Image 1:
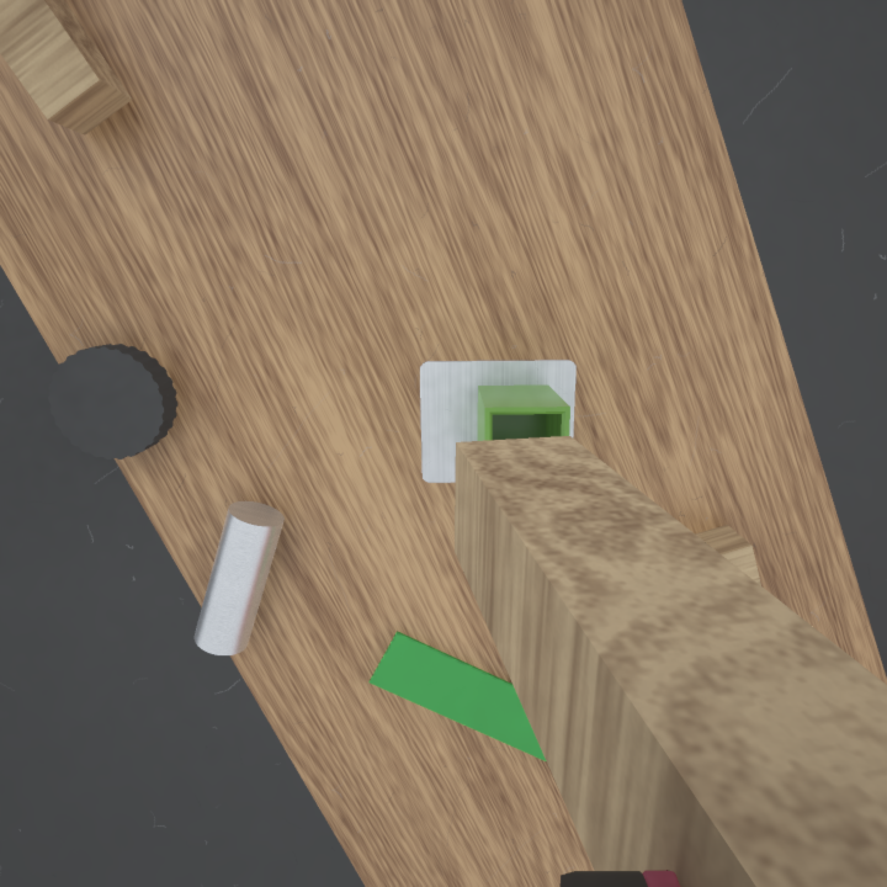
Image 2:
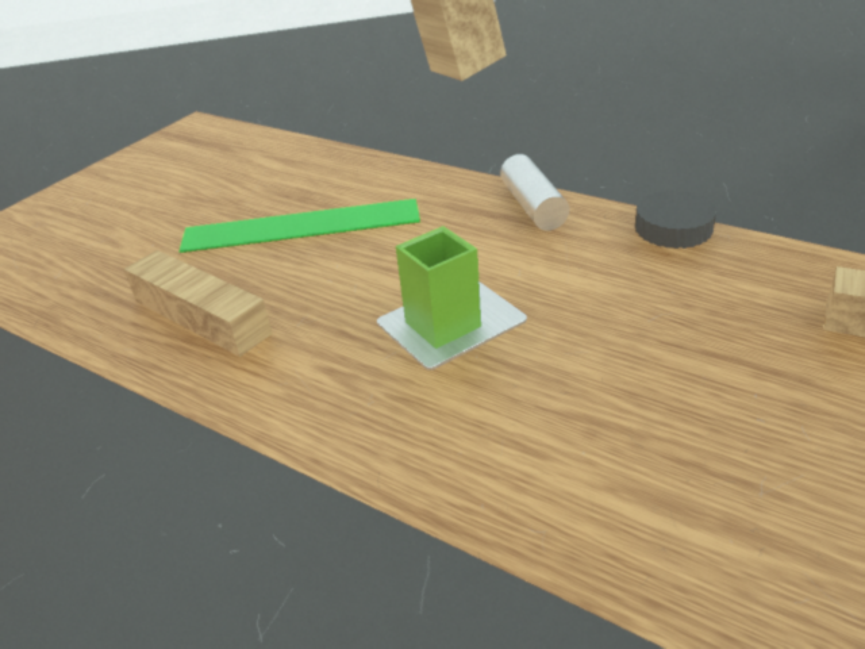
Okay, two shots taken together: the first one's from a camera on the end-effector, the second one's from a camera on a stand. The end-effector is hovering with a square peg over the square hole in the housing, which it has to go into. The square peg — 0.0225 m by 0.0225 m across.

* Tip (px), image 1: [511, 494]
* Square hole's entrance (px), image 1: [526, 448]
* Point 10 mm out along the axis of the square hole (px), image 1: [530, 456]
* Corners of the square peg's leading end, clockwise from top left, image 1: [455, 442], [570, 435], [562, 541], [454, 550]
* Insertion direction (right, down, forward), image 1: [0.00, -0.24, 0.97]
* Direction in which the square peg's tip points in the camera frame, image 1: [-0.19, -0.31, 0.93]
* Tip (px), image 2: [467, 63]
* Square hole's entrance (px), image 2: [435, 247]
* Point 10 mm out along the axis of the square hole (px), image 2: [434, 229]
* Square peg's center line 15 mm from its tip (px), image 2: [458, 27]
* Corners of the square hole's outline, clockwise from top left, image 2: [402, 246], [442, 229], [469, 248], [429, 266]
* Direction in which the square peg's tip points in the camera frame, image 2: [0.28, 0.73, 0.62]
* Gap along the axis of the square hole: 88.4 mm
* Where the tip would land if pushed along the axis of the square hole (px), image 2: [477, 248]
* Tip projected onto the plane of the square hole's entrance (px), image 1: [484, 407]

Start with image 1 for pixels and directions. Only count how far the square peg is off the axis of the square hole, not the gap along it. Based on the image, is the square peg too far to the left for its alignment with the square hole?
Yes

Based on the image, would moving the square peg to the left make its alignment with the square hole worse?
Yes

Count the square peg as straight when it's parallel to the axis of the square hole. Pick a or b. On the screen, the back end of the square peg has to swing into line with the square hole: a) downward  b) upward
b

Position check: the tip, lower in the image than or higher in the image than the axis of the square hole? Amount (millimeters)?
Higher, 14.0 mm

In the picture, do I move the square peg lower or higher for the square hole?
Move it lower in the picture.

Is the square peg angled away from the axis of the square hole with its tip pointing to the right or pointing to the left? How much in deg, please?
Left, 11.1°

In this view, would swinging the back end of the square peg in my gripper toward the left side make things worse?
No

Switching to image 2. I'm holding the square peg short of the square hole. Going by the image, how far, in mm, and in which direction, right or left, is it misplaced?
19.7 mm, right

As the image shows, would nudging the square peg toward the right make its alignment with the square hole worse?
Yes
